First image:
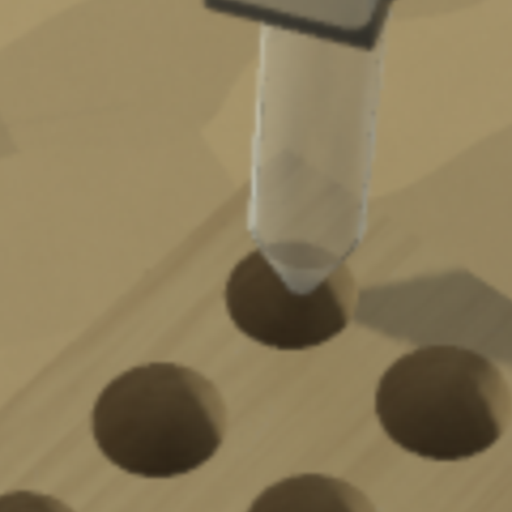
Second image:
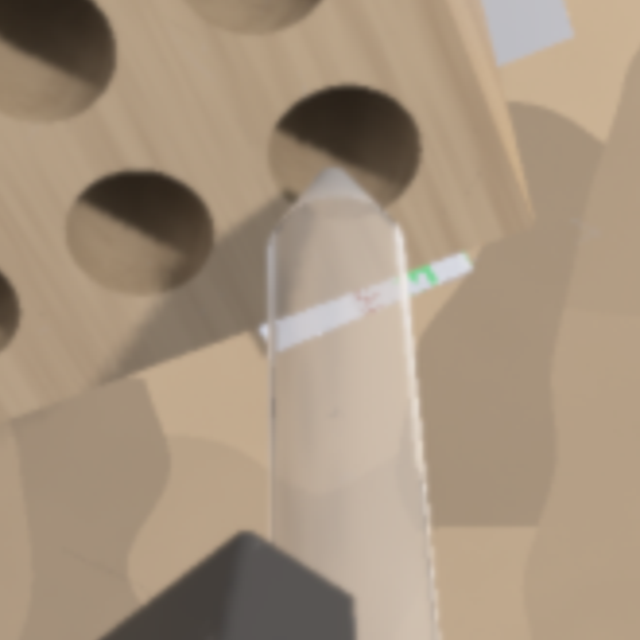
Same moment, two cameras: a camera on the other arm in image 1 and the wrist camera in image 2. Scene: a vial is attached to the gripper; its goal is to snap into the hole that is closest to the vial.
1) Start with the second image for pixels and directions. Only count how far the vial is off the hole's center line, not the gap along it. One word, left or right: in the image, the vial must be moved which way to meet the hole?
right

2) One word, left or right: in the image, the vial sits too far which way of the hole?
left

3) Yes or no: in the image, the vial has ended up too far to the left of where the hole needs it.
Yes

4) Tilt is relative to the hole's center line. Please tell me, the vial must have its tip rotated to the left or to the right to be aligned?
To the left.

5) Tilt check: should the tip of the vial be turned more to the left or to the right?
left

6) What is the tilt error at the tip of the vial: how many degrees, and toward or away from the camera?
2.8° toward the camera
